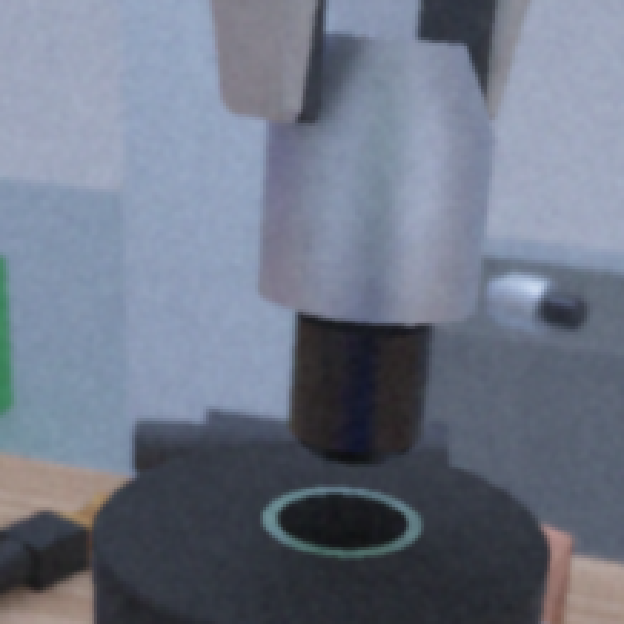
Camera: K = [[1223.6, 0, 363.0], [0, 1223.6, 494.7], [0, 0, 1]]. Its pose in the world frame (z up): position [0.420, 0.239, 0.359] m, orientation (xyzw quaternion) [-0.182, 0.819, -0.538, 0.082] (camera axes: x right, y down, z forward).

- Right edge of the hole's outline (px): (408, 524)
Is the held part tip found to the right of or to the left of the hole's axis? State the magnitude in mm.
0.6 mm right
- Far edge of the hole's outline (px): (344, 493)
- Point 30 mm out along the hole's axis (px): (361, 208)
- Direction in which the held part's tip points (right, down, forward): [-0.09, 0.93, 0.35]
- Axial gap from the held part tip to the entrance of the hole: 8.7 mm
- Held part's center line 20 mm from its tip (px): (372, 228)
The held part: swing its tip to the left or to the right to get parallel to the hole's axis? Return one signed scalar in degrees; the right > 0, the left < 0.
1.4
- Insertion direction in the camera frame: [-0.06, 0.91, 0.41]
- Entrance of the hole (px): (342, 520)
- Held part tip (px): (353, 449)
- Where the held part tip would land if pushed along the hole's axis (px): (348, 534)
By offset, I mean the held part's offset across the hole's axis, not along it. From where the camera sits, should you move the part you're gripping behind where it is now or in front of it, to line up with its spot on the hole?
Behind
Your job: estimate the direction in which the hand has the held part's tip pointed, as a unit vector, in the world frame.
[0.00, 0.06, -1.00]
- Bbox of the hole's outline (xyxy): [275, 493, 408, 550]
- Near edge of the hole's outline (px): (340, 550)
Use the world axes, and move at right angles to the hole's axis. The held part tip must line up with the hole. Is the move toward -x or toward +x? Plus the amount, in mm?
1.7 mm +x
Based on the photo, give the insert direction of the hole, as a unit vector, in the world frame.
[0.00, 0.00, -1.00]
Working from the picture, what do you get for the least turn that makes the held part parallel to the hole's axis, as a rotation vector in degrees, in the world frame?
[-4, 0, 0]
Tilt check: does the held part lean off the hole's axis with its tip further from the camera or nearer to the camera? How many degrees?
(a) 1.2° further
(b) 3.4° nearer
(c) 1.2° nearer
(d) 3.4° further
b
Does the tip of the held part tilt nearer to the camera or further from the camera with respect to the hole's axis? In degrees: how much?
3.4° nearer
